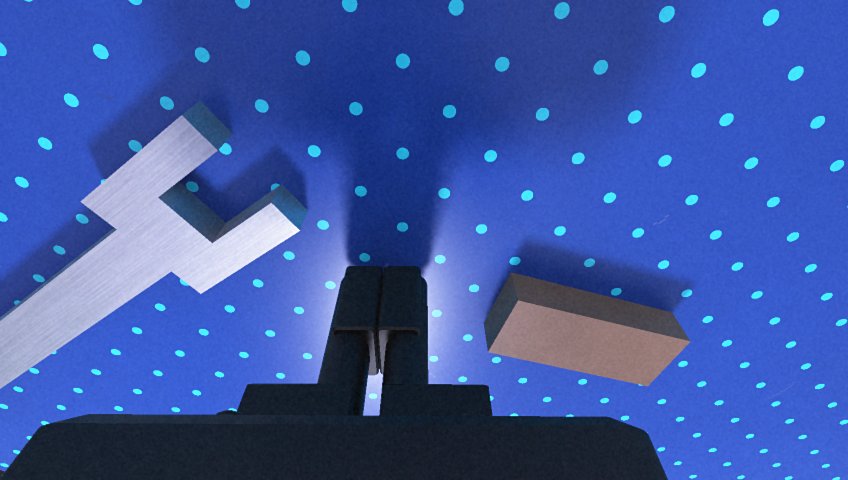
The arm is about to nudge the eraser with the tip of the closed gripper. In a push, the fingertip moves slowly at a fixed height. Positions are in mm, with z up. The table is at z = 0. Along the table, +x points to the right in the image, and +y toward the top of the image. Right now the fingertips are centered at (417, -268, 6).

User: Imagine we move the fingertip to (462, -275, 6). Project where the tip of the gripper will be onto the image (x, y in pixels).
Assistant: (549, 307)

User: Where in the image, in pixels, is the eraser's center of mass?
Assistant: (582, 331)

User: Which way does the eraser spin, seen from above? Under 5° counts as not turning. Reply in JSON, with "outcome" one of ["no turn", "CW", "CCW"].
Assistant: {"outcome": "CW"}
